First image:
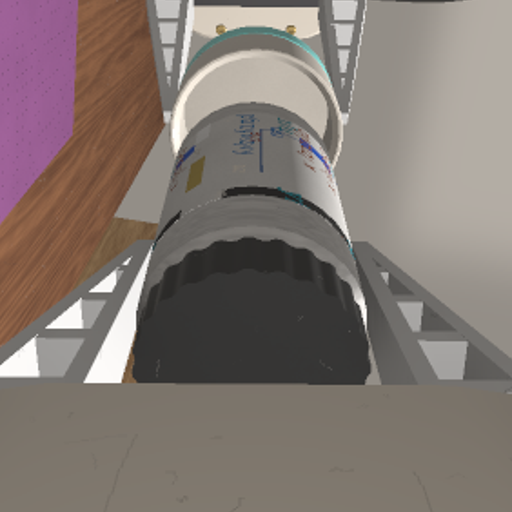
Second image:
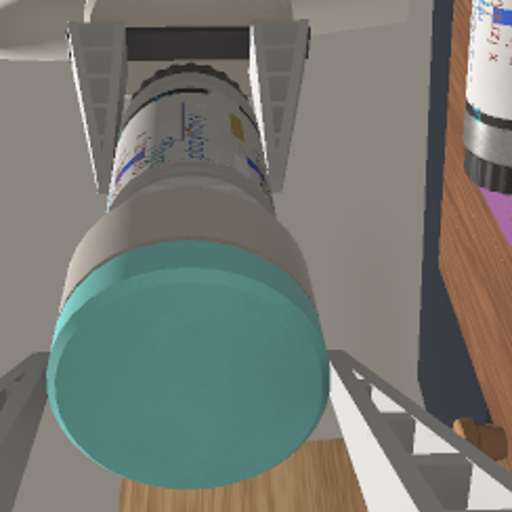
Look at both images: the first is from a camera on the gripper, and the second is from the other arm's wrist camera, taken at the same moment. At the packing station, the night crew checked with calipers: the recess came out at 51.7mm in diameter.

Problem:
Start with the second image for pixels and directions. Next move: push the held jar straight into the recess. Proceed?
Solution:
Not yet. Shift the held jar 4.4 mm to the near side. Then slide it straight in.
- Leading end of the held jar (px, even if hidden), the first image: [252, 176]
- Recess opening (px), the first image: [255, 136]
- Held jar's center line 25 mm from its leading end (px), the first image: [252, 212]
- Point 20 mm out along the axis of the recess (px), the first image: [255, 158]
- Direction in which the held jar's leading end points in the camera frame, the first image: [0.00, -0.48, 0.88]
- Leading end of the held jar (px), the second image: [191, 265]
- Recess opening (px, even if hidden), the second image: [187, 299]
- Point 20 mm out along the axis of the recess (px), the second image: [187, 256]
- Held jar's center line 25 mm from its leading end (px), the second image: [190, 220]
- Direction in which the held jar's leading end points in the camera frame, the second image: [0.00, 0.61, -0.79]
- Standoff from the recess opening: 23.3 mm
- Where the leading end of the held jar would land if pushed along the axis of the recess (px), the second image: [191, 315]
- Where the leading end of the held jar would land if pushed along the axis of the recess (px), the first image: [253, 148]
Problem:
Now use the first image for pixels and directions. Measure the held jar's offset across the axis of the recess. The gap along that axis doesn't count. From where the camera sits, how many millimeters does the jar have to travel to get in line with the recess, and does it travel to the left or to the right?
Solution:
0.9 mm, to the right
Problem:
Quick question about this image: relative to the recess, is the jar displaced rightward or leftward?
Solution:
It's displaced leftward.
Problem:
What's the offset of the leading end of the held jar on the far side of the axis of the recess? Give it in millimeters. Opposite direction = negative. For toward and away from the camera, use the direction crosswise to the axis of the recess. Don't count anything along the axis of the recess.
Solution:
4.4
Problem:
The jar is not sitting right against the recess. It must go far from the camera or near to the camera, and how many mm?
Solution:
Near to the camera, by 4.4 mm.
